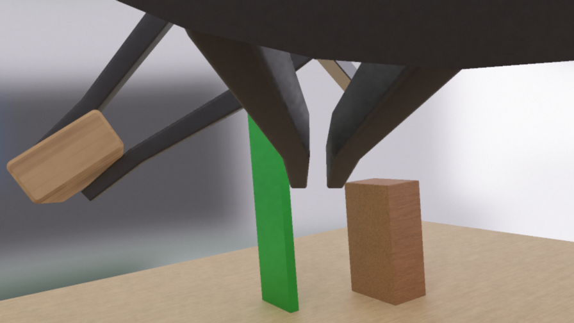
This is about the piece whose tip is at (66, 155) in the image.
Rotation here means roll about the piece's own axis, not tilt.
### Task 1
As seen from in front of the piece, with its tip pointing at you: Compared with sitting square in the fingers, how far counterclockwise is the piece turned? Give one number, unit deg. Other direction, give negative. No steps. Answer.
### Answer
-8
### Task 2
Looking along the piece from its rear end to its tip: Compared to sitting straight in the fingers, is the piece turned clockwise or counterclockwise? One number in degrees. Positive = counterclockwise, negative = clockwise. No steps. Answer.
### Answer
8
